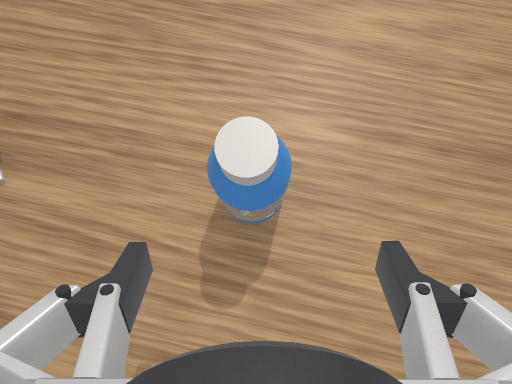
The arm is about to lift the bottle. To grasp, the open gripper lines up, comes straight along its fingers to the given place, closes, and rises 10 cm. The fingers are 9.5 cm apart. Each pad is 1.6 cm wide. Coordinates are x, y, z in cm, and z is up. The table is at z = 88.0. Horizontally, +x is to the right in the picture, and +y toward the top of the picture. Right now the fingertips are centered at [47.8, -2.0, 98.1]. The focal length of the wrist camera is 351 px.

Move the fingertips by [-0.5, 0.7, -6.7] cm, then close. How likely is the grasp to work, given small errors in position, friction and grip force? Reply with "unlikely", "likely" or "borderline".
unlikely

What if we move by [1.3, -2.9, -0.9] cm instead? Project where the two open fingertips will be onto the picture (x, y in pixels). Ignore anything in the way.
[182, 326] and [406, 326]

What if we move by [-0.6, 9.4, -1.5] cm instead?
[158, 71] and [343, 69]
